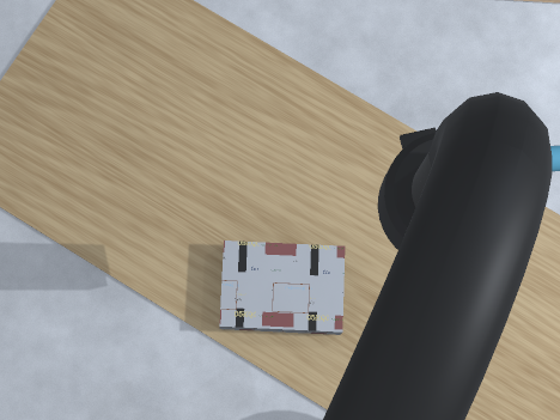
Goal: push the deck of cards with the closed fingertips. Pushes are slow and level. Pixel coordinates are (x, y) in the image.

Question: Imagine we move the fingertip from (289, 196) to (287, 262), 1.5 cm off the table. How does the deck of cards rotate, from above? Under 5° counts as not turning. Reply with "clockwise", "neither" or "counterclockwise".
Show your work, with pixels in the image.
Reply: In the image, it goes mostly down.
The center of mass is at (282, 287).
The push's line passes through the center of mass.
Pushing down, through the center of mass, slides it with almost no turn.
Answer: neither
